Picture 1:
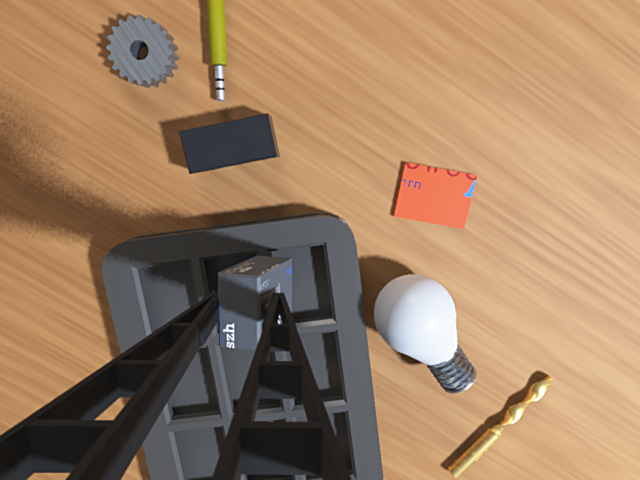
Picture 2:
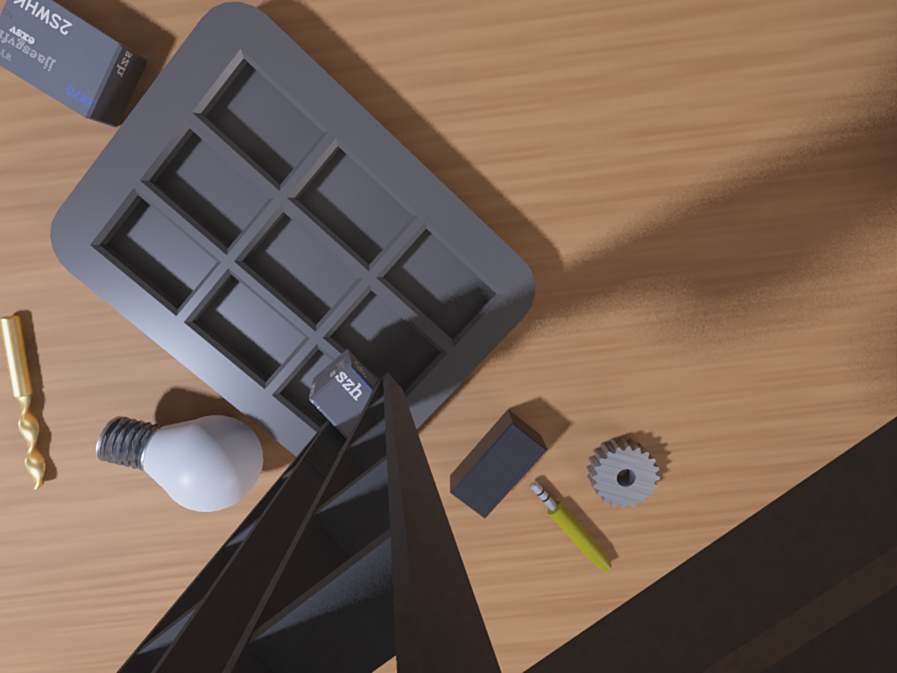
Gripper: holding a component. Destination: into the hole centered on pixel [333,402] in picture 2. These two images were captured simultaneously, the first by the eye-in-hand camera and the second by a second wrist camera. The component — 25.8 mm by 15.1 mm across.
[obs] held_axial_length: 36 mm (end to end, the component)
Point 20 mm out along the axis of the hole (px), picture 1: [299, 302]
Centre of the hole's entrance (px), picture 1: [301, 286]
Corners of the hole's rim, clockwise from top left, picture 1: [269, 252], [322, 245], [332, 320], [281, 326]
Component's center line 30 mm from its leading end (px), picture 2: [360, 409]
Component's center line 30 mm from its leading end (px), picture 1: [245, 307]
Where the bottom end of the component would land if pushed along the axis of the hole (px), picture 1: [276, 283]
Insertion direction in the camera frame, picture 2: [0.00, -0.19, 0.98]

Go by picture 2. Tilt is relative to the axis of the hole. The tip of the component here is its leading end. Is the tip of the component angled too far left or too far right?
Too far left

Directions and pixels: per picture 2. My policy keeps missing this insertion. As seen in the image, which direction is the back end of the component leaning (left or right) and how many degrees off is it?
Right, 13 degrees

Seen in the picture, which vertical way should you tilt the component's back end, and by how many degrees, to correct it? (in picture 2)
Down, 6°

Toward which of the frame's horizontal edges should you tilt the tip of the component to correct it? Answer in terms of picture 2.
Toward the top edge
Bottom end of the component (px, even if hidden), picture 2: [355, 390]
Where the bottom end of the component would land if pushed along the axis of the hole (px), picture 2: [357, 386]

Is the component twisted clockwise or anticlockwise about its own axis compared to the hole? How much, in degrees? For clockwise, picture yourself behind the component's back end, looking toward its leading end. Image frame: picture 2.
Clockwise, 8 degrees

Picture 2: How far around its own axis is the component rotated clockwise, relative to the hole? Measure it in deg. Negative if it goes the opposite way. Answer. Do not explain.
+8
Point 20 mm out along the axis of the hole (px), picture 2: [319, 423]

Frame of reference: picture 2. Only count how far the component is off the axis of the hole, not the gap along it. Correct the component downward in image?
Yes

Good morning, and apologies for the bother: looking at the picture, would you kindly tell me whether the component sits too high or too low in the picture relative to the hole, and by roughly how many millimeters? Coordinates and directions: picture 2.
Too high, by 6.0 mm
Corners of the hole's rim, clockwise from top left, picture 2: [317, 349], [388, 410], [347, 453], [277, 394]
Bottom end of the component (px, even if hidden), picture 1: [275, 287]

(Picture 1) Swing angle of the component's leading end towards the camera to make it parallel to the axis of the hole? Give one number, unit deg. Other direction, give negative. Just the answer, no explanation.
0

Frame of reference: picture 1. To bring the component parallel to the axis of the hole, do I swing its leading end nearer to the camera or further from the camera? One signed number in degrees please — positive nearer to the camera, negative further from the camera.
0
